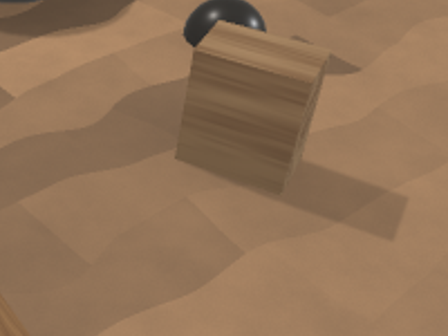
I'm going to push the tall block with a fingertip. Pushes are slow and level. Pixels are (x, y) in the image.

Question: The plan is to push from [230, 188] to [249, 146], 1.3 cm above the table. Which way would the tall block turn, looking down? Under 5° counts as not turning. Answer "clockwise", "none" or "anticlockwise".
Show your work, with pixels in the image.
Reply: In the image, it goes mostly up.
The center of mass is at [249, 106]. Projected to the push's height, it's at [242, 137].
The push's line passes right of the center of mass.
Pushing up, right of the center of mass, turns it counterclockwise.
Answer: anticlockwise
